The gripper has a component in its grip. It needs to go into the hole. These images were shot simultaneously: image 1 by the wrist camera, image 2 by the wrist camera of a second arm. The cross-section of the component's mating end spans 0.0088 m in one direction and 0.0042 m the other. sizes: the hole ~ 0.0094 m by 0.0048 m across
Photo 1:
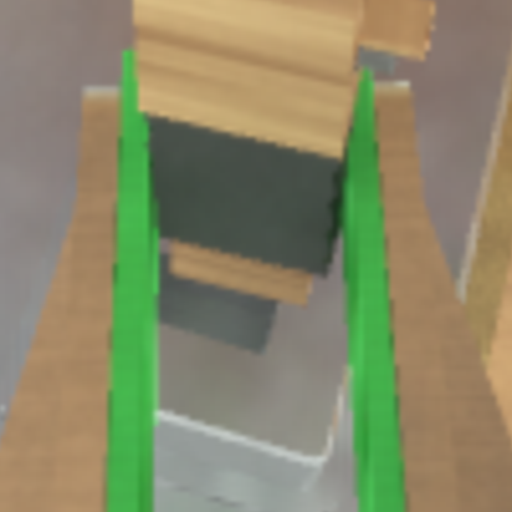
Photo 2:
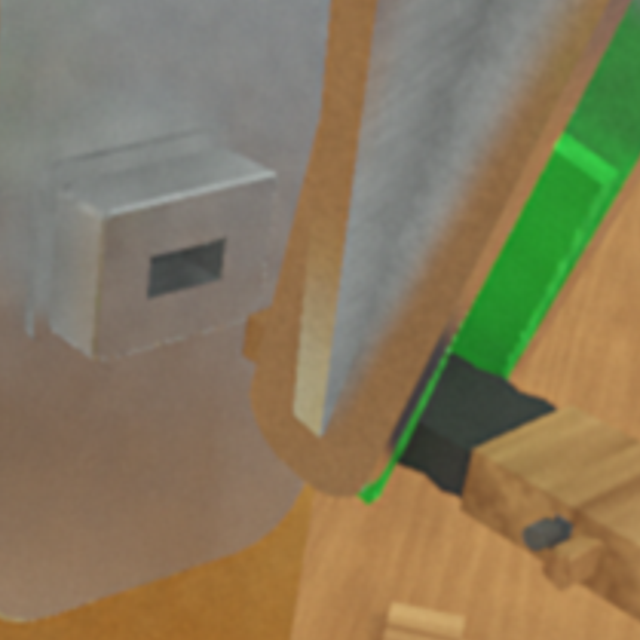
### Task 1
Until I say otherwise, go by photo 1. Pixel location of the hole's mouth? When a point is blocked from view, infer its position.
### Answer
(209, 302)
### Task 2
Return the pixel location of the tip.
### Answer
(246, 260)
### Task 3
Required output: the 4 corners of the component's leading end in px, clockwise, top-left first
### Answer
(191, 216), (316, 246), (302, 306), (175, 274)
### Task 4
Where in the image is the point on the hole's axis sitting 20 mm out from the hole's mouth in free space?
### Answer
(233, 209)
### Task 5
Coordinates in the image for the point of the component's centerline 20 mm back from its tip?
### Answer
(250, 133)
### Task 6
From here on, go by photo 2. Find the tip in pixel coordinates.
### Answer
(278, 321)
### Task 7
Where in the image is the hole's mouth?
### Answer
(186, 268)
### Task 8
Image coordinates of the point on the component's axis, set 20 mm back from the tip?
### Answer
(450, 419)
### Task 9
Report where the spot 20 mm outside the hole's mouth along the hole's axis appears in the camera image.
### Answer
(321, 350)
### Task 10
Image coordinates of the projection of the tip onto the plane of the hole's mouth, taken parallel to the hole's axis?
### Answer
(174, 258)
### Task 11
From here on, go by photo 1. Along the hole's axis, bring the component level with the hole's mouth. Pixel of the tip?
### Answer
(226, 329)
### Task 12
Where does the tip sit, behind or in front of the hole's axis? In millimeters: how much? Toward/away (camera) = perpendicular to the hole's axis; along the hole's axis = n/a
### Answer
1 mm in front
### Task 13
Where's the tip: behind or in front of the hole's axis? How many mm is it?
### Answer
1 mm in front
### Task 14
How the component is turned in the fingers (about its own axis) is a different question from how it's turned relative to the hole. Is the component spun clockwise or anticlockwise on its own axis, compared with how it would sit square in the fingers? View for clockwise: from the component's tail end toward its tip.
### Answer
Clockwise
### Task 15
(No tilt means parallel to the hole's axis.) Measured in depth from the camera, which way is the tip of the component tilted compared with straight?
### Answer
Toward the camera
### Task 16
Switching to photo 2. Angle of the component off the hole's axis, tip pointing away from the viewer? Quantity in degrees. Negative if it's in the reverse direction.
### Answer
-5.6
